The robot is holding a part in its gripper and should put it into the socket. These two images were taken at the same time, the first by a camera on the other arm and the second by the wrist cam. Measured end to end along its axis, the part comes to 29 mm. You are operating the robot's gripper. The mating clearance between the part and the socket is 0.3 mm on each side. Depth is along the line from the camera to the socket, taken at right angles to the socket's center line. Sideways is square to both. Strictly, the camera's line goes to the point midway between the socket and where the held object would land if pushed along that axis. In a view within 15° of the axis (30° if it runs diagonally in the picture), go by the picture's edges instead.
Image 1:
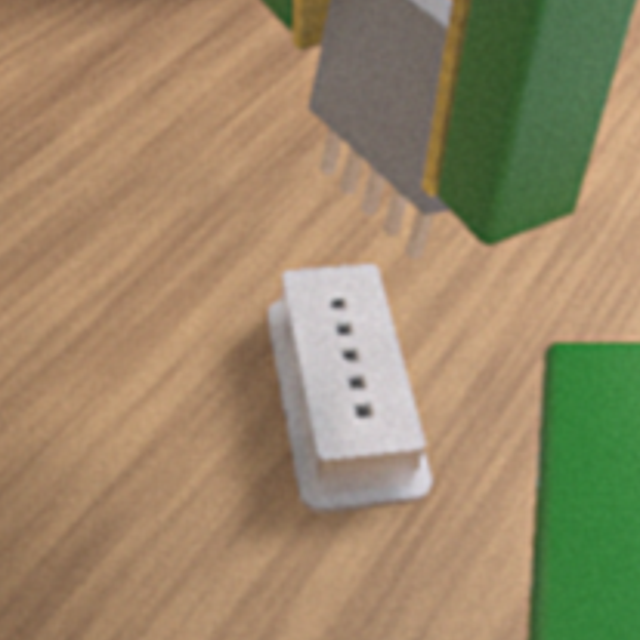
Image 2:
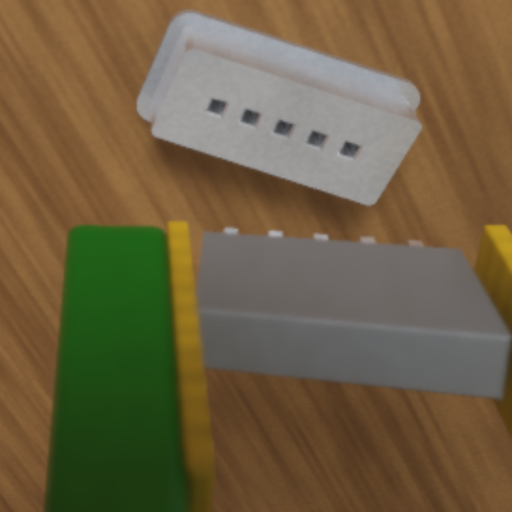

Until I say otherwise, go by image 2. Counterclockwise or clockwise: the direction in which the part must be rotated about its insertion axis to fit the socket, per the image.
clockwise
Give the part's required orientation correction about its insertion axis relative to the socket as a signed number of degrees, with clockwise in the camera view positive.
20.4°
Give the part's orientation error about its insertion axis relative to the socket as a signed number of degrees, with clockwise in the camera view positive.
-20.4°
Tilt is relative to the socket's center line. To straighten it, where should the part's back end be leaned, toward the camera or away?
It should be leaned away from the camera.
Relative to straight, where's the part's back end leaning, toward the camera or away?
It's leaning toward the camera.
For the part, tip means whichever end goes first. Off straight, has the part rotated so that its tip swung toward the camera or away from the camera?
Away from the camera
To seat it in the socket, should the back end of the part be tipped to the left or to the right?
right
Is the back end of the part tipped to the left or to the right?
left
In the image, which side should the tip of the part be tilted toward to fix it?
Left
